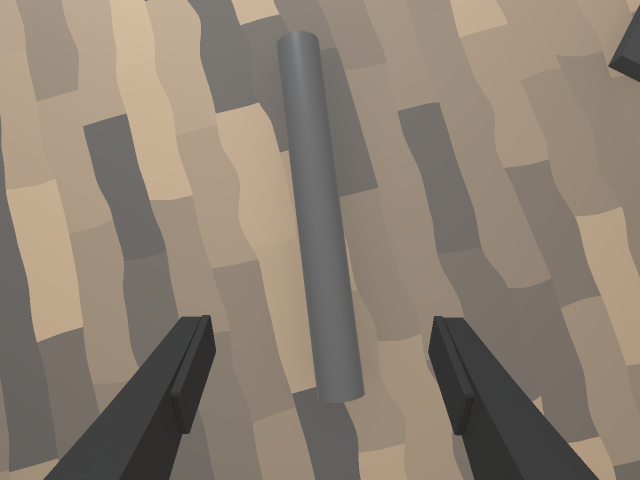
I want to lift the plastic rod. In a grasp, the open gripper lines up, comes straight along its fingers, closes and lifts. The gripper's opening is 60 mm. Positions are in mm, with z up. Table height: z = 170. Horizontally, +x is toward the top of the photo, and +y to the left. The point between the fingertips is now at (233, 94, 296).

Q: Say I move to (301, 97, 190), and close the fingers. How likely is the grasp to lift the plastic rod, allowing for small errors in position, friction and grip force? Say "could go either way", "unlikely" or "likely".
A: could go either way

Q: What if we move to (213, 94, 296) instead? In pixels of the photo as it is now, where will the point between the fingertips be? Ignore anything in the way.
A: (322, 408)

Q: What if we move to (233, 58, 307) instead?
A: (468, 338)
